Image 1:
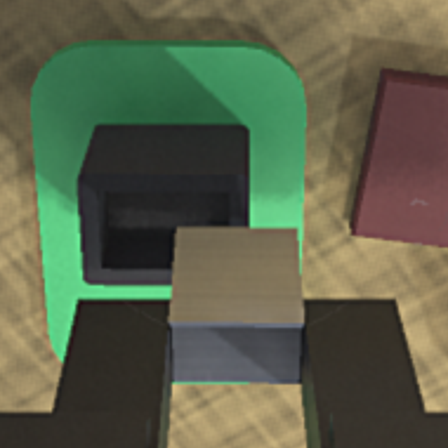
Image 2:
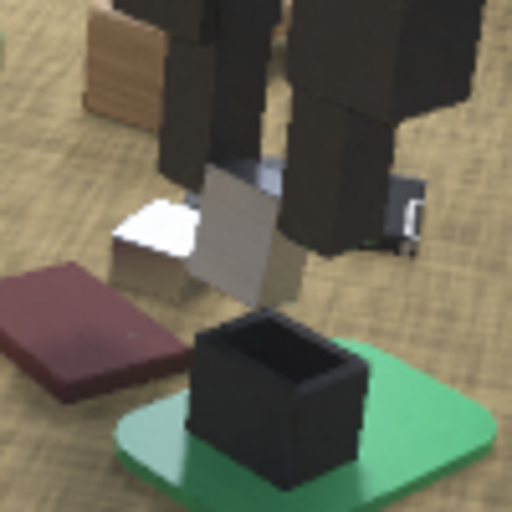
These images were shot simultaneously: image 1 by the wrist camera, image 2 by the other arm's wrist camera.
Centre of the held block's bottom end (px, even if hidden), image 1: x=237, y=255
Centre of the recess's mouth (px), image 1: x=164, y=231
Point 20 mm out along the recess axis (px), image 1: x=153, y=304
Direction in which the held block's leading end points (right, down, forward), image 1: [0.02, -0.54, 0.84]
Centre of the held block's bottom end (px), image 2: x=241, y=288
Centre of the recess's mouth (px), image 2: x=282, y=349
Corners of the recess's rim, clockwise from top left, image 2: x=214, y=337, x=268, y=316, x=351, y=362, x=297, y=384
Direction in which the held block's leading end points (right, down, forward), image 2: [-0.20, 0.91, 0.37]
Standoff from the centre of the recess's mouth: 7 mm
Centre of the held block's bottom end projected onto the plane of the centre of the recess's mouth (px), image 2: x=236, y=324
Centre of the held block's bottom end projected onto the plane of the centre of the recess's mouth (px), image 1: x=237, y=231
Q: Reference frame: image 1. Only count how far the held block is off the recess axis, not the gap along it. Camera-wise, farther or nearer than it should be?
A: Nearer
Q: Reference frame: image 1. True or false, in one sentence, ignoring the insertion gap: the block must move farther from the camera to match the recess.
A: True, it must move farther from the camera.
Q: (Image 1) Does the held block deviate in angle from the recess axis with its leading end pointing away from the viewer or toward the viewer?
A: Toward
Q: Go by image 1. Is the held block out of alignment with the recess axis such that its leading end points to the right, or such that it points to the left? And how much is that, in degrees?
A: Left, 1.1 deg
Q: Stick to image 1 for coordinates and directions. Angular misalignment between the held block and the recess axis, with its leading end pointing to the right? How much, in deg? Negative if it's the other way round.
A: -1.1
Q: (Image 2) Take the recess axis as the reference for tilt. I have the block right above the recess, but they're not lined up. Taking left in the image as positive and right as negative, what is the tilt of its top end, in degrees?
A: -5.6°
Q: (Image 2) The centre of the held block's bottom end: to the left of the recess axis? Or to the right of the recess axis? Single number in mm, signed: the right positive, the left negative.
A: -8
